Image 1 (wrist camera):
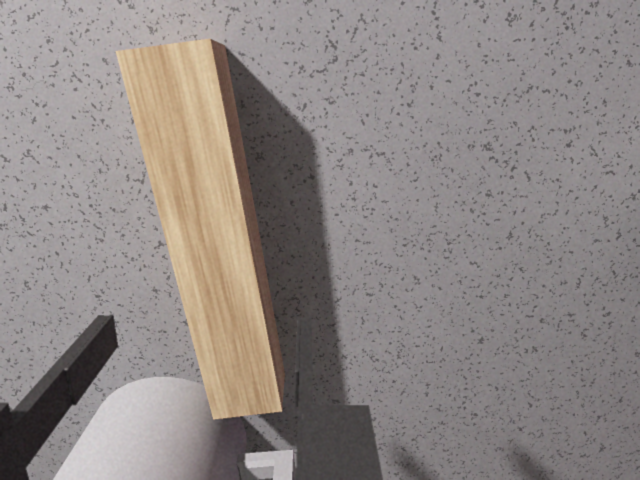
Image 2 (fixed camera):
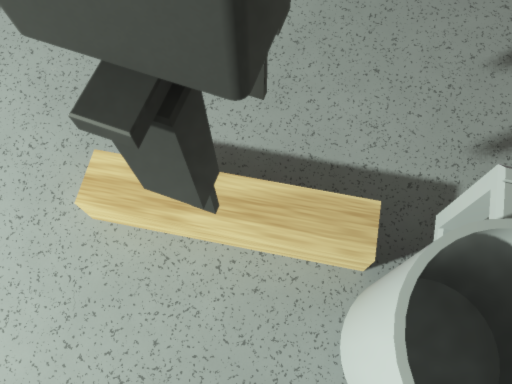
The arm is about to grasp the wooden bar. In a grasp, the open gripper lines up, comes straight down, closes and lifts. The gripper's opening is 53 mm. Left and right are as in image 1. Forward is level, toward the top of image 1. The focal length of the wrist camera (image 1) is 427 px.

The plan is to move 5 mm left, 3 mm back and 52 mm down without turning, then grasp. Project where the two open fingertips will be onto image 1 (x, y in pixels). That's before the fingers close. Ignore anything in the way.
(160, 267) and (289, 269)

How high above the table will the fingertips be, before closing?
24 mm

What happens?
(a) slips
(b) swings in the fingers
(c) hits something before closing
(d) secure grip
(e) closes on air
d

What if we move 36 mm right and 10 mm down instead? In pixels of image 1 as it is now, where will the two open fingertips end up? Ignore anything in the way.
(243, 311) and (408, 313)

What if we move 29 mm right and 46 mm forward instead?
(198, 174) and (402, 179)

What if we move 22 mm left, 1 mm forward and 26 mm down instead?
(84, 288) and (237, 291)

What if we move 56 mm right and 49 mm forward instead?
(305, 163) and (507, 169)

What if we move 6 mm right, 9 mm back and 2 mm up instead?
(137, 359) and (316, 361)

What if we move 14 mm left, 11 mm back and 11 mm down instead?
(94, 343) and (257, 344)

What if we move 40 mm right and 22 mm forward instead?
(247, 259) and (436, 263)
